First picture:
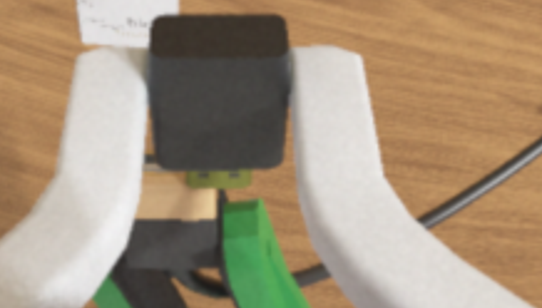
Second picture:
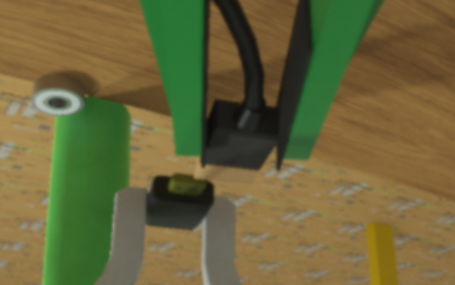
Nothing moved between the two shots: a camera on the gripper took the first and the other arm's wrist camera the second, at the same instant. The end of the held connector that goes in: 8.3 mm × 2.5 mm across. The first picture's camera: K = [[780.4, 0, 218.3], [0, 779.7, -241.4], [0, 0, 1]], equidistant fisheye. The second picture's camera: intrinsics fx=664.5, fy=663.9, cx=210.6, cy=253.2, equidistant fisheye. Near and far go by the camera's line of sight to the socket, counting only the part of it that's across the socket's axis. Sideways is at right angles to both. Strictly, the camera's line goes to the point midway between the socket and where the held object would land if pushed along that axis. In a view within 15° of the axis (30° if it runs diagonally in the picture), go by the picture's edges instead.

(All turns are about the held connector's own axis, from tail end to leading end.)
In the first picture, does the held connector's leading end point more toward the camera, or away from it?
away
